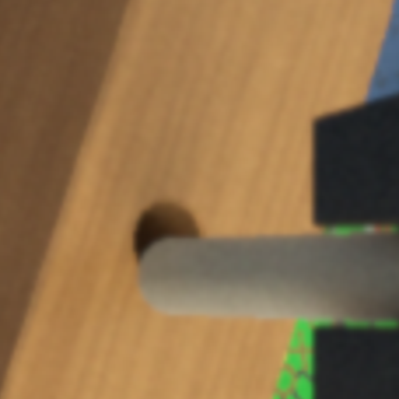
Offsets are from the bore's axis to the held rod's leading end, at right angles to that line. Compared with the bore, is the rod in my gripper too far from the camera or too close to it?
It's too close to the camera.
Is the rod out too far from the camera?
No
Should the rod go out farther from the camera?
Yes
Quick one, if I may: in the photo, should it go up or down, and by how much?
Up, 2.8 mm
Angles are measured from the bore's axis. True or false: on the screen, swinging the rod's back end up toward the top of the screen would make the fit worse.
True
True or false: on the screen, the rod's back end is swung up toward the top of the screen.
True
